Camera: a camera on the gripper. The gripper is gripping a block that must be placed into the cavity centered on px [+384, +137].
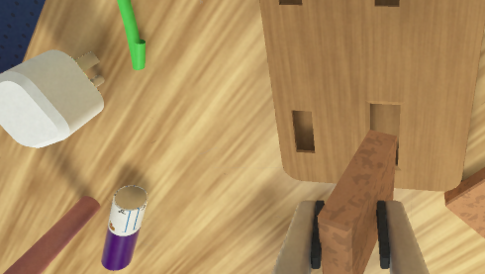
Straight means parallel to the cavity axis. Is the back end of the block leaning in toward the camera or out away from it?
away
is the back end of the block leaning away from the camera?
yes
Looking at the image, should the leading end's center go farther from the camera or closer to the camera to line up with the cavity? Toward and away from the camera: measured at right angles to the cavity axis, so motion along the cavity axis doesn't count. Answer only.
Farther
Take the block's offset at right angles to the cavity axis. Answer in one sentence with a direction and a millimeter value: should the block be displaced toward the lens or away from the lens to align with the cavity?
It should be displaced 20 mm away from the lens.
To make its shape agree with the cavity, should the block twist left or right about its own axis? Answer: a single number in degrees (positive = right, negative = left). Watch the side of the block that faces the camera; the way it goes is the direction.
-1
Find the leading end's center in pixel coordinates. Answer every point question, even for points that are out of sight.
x=382, y=166
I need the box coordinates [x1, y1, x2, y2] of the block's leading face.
[371, 130, 395, 198]
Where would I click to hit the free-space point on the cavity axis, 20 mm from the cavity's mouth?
x=381, y=165
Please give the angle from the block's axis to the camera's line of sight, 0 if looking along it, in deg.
46 deg
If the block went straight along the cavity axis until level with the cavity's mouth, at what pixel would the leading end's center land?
x=389, y=101
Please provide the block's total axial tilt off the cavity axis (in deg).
15 deg
